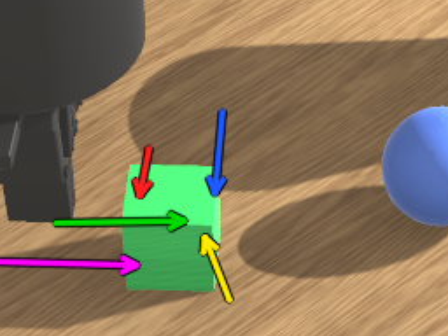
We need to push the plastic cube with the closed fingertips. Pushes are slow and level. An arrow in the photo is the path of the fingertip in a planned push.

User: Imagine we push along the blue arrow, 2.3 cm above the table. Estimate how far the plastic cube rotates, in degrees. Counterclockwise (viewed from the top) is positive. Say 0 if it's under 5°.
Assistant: -9
